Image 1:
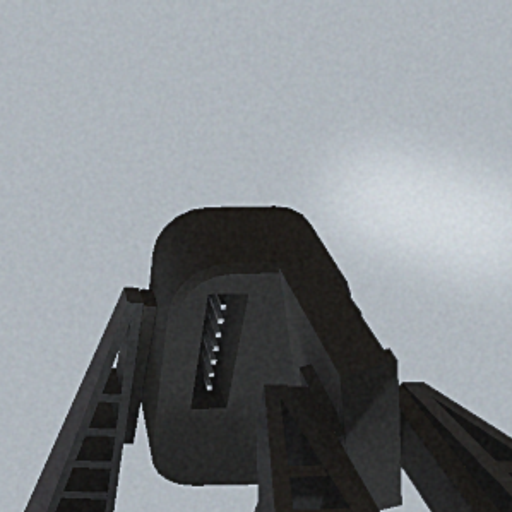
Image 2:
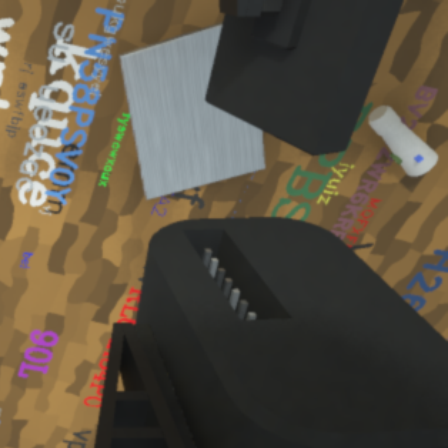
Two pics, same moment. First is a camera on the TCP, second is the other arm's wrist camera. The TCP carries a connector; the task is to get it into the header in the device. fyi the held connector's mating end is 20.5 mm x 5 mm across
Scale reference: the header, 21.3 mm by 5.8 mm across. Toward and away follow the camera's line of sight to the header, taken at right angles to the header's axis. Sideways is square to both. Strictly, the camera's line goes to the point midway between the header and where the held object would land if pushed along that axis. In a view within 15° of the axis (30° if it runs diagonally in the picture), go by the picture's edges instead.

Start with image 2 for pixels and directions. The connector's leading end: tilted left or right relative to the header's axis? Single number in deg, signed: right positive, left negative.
-2
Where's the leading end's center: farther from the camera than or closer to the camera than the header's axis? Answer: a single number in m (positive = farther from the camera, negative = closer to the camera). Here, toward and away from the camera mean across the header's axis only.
0.015
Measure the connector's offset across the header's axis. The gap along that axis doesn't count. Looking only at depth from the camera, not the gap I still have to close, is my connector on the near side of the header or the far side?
It's on the far side.
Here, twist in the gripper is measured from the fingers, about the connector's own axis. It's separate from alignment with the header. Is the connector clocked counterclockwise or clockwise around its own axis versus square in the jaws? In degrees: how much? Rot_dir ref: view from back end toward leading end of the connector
18° counterclockwise
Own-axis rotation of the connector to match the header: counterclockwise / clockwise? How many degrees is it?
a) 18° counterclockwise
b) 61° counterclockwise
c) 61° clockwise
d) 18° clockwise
d
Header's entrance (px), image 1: (217, 354)
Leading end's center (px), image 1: (307, 327)
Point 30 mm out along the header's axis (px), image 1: (266, 500)
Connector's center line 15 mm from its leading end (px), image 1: (350, 403)
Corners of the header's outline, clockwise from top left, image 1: (208, 294), (248, 293), (226, 408), (190, 409)
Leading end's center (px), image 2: (269, 125)
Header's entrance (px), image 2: (231, 269)
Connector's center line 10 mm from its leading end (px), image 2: (294, 41)
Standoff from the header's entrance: 0.013 m
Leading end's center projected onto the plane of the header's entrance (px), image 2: (244, 218)
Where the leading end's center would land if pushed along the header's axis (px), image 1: (281, 275)
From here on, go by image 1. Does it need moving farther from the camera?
Yes.
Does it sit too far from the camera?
No.
